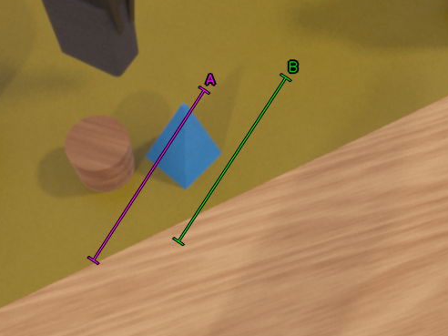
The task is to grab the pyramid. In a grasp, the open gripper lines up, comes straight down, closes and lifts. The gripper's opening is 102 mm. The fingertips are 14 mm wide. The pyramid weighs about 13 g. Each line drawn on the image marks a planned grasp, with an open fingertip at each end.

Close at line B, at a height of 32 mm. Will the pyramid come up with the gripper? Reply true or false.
false
